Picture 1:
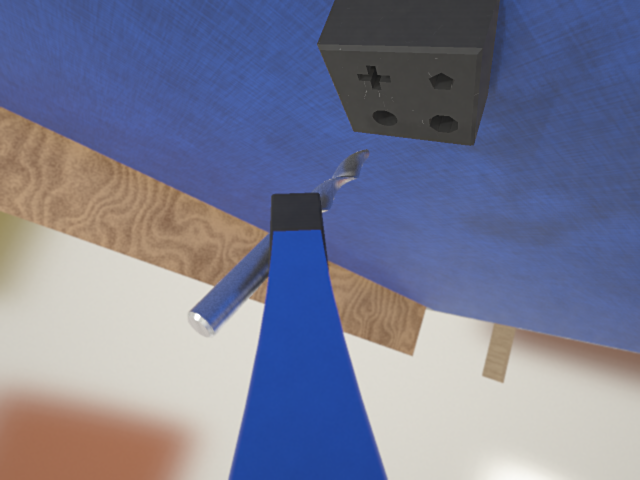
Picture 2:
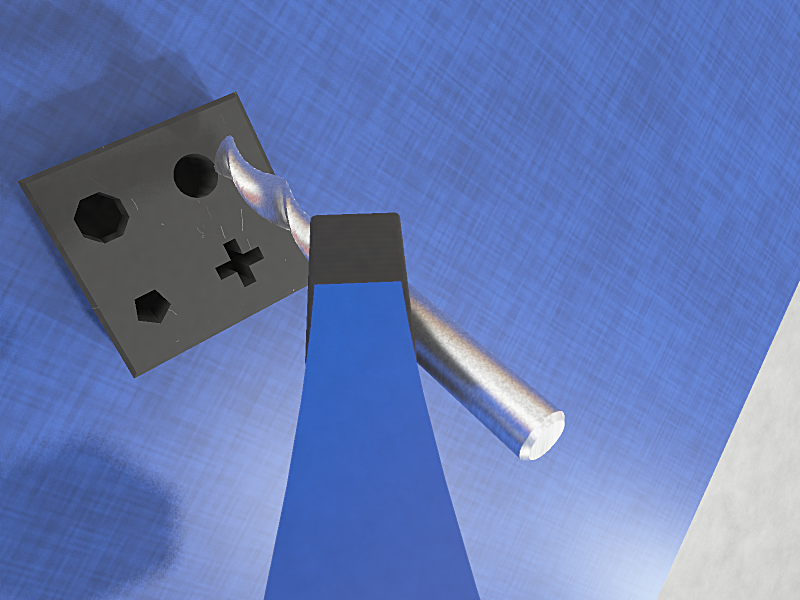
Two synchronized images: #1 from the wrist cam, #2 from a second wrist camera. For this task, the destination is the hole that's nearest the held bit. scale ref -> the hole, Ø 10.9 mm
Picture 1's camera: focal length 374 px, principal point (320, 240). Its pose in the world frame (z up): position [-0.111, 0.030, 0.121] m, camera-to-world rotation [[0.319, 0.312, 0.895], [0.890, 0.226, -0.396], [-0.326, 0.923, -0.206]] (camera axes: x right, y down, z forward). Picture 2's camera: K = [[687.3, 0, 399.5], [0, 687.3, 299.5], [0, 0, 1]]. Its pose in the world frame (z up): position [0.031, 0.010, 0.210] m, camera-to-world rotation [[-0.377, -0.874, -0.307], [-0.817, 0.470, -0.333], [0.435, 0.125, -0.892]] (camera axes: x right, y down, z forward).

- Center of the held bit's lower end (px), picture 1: (362, 156)
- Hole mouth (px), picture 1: (384, 118)
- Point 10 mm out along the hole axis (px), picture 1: (377, 138)
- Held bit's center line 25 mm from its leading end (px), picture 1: (334, 186)
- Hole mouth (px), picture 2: (196, 175)
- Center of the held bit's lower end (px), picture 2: (224, 154)
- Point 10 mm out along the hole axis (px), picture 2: (203, 174)
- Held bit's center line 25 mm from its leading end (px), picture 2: (282, 206)
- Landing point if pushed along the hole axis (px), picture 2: (209, 159)
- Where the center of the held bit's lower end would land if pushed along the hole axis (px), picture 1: (375, 120)
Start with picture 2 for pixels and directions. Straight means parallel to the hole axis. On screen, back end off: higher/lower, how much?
Lower, 27°
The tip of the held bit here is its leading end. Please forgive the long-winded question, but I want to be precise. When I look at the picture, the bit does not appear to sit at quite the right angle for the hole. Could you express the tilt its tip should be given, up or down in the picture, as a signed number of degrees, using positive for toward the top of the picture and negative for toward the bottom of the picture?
-27°
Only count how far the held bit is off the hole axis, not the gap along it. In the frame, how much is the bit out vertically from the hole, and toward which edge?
4 mm, toward the top edge
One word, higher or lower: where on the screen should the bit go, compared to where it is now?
lower
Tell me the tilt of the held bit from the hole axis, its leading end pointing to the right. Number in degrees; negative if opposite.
-17
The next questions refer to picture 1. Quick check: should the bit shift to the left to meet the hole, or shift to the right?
It should shift to the right.
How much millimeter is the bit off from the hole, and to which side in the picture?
4 mm to the left
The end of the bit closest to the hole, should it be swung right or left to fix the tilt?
It should be swung left.
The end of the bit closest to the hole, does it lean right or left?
It leans right.
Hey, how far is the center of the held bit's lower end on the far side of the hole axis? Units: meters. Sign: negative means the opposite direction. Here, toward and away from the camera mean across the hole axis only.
0.004
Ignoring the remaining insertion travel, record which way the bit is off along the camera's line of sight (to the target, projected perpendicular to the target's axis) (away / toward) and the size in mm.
Away, 4 mm
